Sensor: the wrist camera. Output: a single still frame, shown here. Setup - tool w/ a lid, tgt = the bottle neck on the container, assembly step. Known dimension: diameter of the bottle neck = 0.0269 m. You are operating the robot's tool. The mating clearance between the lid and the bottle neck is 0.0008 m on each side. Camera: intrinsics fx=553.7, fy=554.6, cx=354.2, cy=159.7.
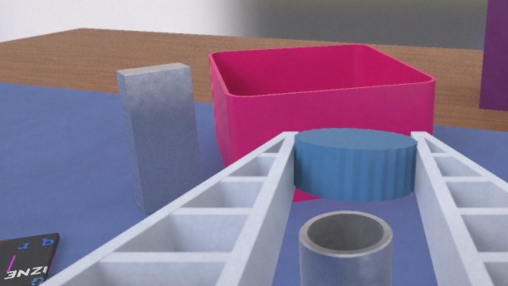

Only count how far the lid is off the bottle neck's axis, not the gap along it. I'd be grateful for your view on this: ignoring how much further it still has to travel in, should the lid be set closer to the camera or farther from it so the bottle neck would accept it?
closer

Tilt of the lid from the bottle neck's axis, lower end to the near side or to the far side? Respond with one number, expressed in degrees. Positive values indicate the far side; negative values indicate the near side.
-9

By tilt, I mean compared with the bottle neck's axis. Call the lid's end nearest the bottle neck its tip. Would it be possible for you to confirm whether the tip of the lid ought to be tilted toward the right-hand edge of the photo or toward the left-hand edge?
It ought to be tilted toward the right-hand edge.

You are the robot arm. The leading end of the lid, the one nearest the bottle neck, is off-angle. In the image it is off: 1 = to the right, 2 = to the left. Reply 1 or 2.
2
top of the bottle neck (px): [345, 230]
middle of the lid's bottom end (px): [353, 184]
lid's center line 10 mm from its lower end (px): [355, 149]
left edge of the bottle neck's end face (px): [300, 231]
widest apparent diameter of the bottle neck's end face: 90 px
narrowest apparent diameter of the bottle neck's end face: 44 px
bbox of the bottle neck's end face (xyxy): [300, 210, 390, 254]
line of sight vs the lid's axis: 75°
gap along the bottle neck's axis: 13.5 mm
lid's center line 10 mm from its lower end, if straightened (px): [353, 151]
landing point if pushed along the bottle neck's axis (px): [353, 227]
